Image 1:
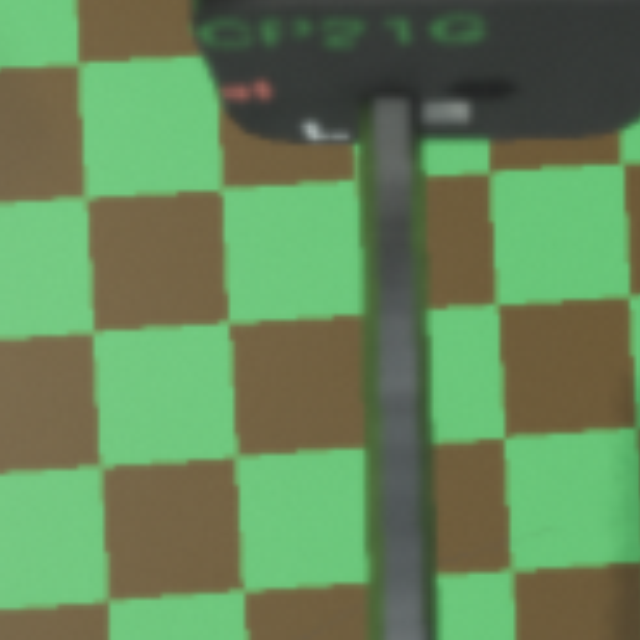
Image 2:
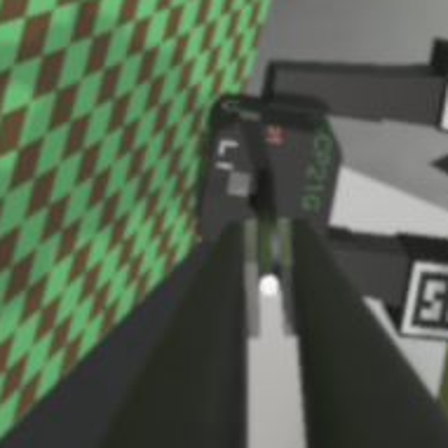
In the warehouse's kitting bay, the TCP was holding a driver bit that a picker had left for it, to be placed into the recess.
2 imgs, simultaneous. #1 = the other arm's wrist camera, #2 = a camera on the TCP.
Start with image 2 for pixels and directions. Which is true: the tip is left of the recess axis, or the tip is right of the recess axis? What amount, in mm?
right, 2.4 mm
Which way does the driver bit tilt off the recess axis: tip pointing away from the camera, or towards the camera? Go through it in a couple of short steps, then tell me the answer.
If it were straight, the driver bit would be seen about 23° from end-on
It's seen about 22° from end-on
Its tail end leans 23 - 22 = 1° towards the camera, so its tip points away from the camera
Answer: away
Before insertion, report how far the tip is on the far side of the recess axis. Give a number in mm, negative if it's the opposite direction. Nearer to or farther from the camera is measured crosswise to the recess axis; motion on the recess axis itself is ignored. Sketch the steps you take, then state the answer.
Image 2: tip at (264,176), recess at (258,201)
Image 1: tip at (390,99), recess at (481,89)
Let g be the gap along the axis, d the offset away from image 2's camera, and s the offset to the right in image 2
s ≈ 2.4 mm
In image 2 it looks -4.0 mm out along the axis: 0.42 g + 0.91 d - 0.01 s = -4.0
In image 1 it looks 0.4 mm out along the axis: 0.95 g - 0.11 d - 0.28 s = 0.4
Solving: g = 0.6 mm, d = -4.6 mm
Answer: -4.6
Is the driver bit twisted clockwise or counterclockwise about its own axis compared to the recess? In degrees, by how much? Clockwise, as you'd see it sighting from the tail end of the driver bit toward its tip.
Hard to tell from this view: somewhere between 9 degrees clockwise and 20 degrees counterclockwise. I'd look again from closer, or from another side.
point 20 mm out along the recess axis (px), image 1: (496,460)
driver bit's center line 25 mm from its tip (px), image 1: (402,578)
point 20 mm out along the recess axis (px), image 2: (269,252)
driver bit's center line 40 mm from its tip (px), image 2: (269,284)
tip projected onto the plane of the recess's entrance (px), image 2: (264,175)
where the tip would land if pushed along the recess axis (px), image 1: (390,90)
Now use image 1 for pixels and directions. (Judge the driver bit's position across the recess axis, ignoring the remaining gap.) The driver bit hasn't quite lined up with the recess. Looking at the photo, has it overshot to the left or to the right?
It has overshot to the left.
